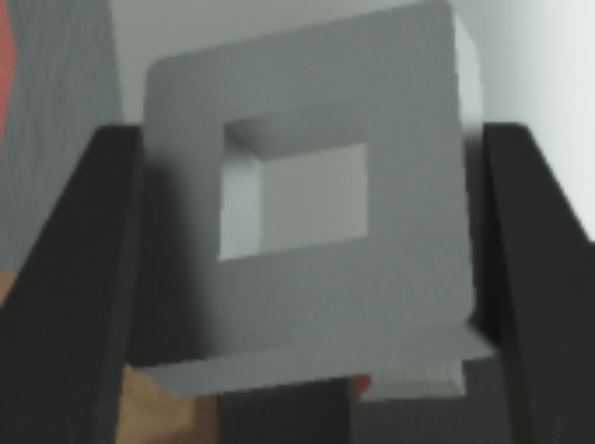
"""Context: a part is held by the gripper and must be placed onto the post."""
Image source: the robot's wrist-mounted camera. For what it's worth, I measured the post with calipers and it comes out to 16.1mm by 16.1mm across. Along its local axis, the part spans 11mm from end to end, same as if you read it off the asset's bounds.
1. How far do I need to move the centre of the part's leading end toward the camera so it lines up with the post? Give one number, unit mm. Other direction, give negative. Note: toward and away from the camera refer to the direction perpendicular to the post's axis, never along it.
-2.2
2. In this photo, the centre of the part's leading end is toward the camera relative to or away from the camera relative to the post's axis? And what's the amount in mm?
Toward, 2.2 mm
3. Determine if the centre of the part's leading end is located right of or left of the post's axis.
Left
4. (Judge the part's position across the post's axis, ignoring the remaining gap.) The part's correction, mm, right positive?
12.4 mm
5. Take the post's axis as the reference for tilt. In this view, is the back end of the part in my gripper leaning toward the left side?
Yes
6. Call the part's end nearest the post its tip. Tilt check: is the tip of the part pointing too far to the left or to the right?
right
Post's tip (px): (408, 341)
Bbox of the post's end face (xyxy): [365, 301, 452, 383]
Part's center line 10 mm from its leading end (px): (297, 181)
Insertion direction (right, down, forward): [0.00, 0.55, 0.84]
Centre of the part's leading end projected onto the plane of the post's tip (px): (325, 347)
